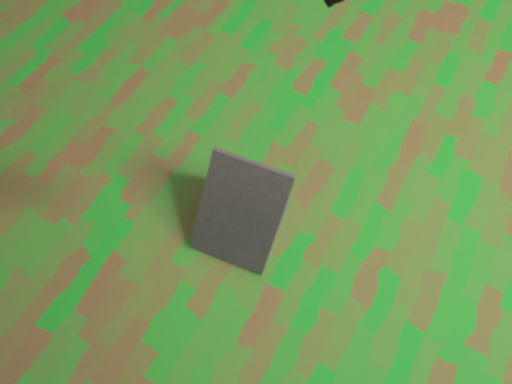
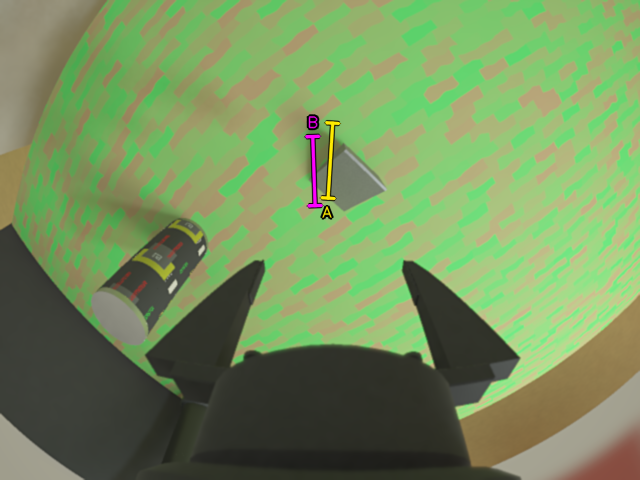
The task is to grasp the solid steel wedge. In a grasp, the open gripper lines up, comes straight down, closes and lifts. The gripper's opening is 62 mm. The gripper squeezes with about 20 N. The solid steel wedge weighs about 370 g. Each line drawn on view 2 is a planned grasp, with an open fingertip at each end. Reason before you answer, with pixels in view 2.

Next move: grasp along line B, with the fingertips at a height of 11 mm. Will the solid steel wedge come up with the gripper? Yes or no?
Open fingertips: [312, 136] and [315, 205]
Way in: clear.
The fingers overlap it by 2 mm from their tips.
They meet a corner or a slope.
That's too steep for friction to hold.
Answer: No
